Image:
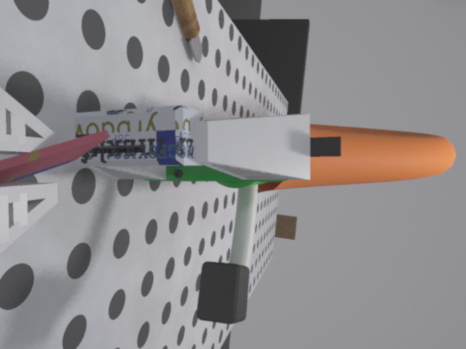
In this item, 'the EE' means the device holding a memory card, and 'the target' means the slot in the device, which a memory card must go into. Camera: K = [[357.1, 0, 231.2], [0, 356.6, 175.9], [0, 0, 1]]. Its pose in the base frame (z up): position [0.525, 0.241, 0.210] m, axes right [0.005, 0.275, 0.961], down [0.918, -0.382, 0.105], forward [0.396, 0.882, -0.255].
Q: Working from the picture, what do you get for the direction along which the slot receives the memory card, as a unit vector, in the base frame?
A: [0.35, 0.93, 0.07]
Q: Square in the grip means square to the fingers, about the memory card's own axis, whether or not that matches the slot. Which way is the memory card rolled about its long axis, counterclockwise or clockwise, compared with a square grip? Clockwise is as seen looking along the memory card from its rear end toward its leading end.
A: counterclockwise
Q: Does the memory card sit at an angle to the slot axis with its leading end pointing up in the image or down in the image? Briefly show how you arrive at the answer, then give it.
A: Leading end at (89, 146)
20 mm back along its center line: (19, 168)
If it were straight, that would be at (30, 142)
The difference has a component of 27.3 px down in the image
At about 4.06 px/mm, that's 27.3 / 4.06 = 6.7 mm
Its rear end leans asin(6.7 / 20) = 20° that way, so its leading end points up in the image
Answer: up
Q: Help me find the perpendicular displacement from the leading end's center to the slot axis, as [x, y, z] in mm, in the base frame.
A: [0.5, 0.1, -3.6]
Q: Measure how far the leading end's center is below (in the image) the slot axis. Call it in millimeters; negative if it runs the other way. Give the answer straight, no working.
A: -0.4
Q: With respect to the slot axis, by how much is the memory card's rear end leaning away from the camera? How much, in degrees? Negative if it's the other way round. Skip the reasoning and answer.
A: 17
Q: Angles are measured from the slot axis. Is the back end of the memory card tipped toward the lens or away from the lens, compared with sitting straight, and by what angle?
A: Away from the lens, 17°
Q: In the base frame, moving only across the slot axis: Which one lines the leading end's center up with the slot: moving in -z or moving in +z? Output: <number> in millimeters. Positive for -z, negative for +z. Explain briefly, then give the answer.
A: Move down in the image ≈ 0.4 mm, along [0.94, -0.35, 0.03]
Move away from the camera ≈ 3.6 mm, along [0.05, 0.06, -1.00]
z: 0.4 × 0.03 + 3.6 × -1.0 = -3.6 mm
Answer: 3.6
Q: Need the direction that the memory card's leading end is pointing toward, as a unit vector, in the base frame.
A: [-0.02, 0.94, 0.33]
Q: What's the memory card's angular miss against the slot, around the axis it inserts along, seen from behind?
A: 19 degrees counterclockwise
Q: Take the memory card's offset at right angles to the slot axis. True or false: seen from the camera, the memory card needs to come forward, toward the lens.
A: False
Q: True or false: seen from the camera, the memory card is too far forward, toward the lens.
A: True
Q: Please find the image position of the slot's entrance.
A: (113, 149)
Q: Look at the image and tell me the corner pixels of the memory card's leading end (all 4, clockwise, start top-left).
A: (71, 155), (107, 129), (110, 136), (74, 161)
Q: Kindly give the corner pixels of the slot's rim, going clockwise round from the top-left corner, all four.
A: (83, 146), (144, 144), (144, 152), (83, 153)
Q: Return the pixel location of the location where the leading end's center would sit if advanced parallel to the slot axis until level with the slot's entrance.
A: (122, 148)
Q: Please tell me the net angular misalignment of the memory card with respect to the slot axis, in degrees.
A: 26°
